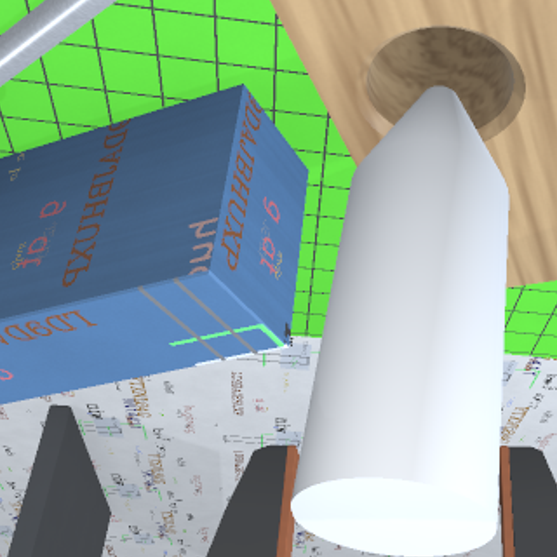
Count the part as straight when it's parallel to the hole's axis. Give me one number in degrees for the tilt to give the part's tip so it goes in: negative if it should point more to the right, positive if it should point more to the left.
+5°
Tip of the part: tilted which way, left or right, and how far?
5° to the right
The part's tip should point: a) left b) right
a
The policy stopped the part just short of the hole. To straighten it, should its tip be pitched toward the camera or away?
Its tip should be pitched toward the camera.
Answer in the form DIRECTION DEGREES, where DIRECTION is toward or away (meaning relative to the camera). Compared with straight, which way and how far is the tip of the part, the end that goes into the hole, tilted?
away 2
